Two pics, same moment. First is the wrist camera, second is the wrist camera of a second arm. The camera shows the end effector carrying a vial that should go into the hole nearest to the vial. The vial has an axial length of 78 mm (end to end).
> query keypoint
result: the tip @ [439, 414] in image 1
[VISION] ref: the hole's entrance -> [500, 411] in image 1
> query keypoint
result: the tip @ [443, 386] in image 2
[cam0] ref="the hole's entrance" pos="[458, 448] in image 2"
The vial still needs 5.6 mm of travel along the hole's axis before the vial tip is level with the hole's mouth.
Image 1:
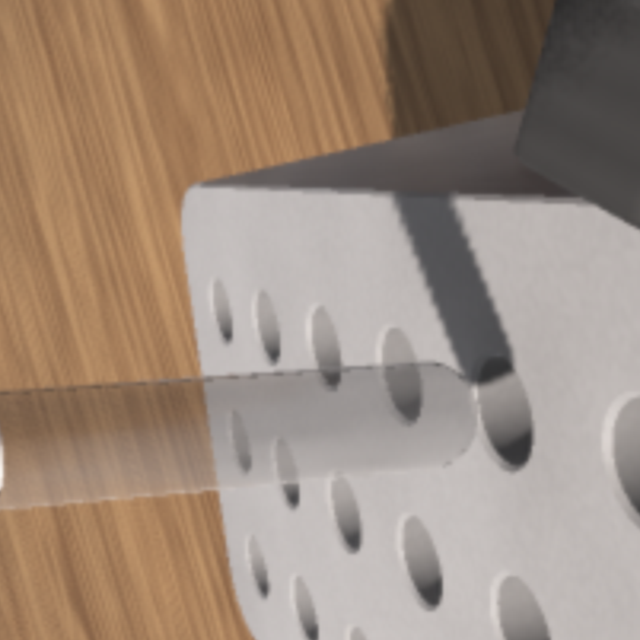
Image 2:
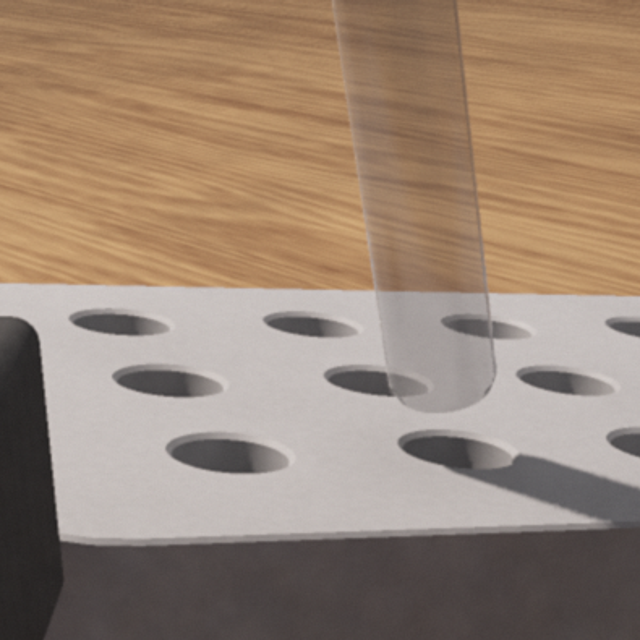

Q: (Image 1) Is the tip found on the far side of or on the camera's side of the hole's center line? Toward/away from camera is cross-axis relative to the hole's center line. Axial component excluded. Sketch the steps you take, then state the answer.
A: Image 1: tip at [439, 414], hole at [500, 411]
Image 2: tip at [443, 386], hole at [458, 448]
Let g be the gap along the axis, d the offset away from image 1's camera, and s the offset downward in image 1
s ≈ -0.7 mm
In image 1 it looks 4.0 mm out along the axis: 0.91 g + 0.41 d = 4.0
In image 2 it looks -1.7 mm across the axis (right is positive): 0.76 d - 0.65 s = -1.7
Solving: g = 5.7 mm, d = -2.8 mm
Final answer: Camera's side

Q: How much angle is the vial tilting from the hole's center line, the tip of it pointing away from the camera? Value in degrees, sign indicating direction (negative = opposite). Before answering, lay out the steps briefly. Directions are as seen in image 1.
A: If it were straight, the vial would be seen about 68° from end-on
It's seen about 48° from end-on
Its back end leans 68 - 48 = 20° towards the camera, so its tip points away from the camera
Final answer: 20

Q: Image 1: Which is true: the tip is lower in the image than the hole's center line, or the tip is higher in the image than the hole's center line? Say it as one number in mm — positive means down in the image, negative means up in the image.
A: -0.7

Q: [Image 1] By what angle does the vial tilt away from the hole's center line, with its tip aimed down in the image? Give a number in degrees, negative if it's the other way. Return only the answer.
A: 6
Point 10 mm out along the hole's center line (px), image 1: [370, 437]
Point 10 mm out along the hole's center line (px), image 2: [473, 326]
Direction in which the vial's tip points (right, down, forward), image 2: [0.10, 0.81, 0.58]
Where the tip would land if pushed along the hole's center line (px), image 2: [435, 455]
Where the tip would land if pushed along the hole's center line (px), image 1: [515, 399]

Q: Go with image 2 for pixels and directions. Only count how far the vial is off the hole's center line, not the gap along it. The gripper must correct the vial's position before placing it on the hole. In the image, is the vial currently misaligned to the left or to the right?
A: To the left

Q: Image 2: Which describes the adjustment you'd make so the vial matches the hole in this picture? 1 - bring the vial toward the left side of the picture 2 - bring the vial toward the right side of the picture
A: 2
